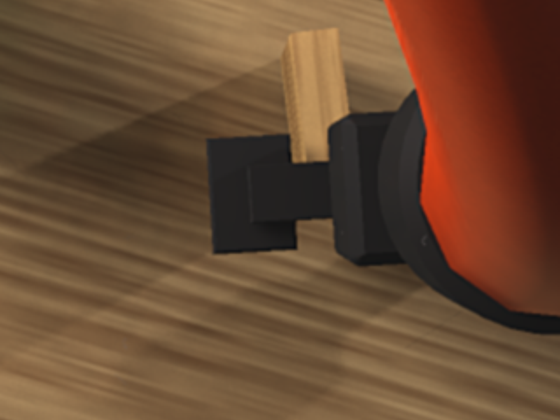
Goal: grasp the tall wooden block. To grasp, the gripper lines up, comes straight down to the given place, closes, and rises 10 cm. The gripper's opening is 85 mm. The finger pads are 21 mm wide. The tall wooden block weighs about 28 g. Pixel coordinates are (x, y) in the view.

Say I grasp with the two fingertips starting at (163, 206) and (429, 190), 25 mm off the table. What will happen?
It's held firmly, and lifts cleanly.
